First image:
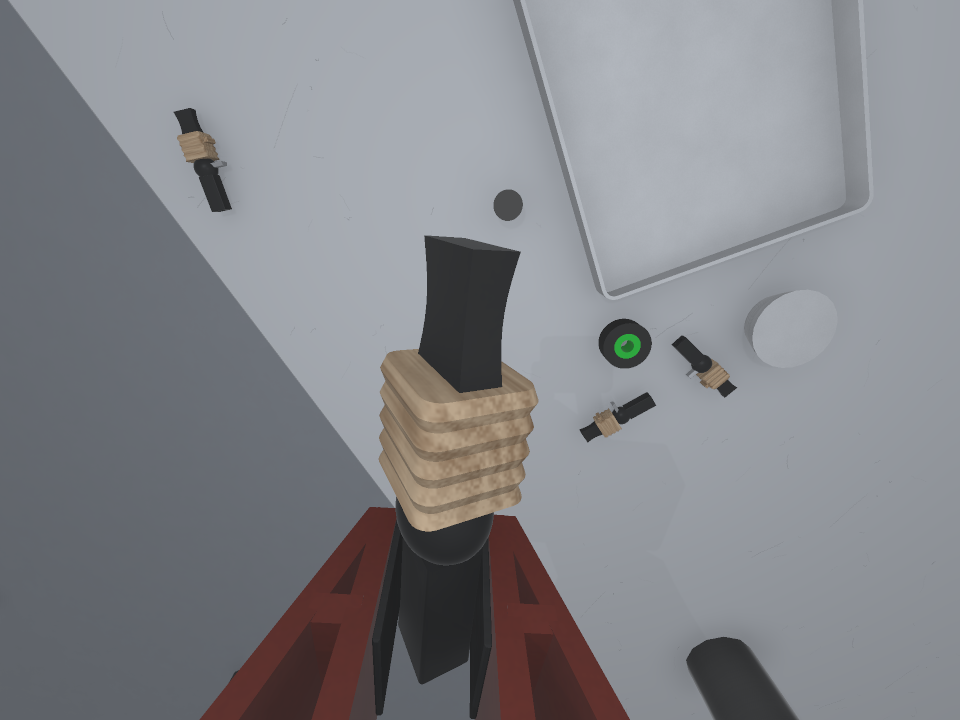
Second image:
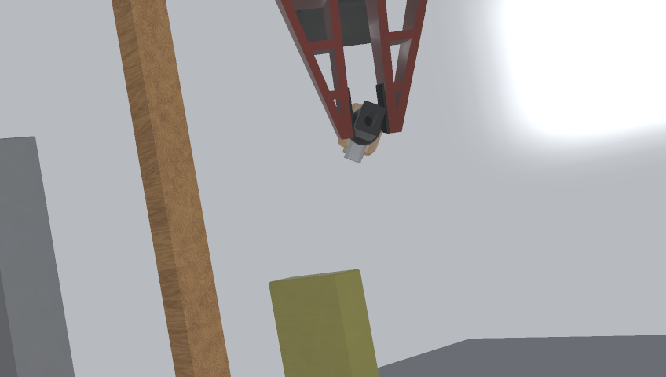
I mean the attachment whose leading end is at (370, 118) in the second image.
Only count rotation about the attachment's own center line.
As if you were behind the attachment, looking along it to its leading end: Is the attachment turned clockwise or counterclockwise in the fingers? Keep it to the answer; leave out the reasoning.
Counterclockwise

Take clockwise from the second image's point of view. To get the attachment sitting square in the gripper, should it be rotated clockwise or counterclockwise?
Counterclockwise

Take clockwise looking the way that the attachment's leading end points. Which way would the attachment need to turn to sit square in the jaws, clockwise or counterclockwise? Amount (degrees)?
Clockwise, 28 degrees

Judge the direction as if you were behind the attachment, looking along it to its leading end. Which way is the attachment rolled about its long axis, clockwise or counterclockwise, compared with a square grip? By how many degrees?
Counterclockwise, 28 degrees
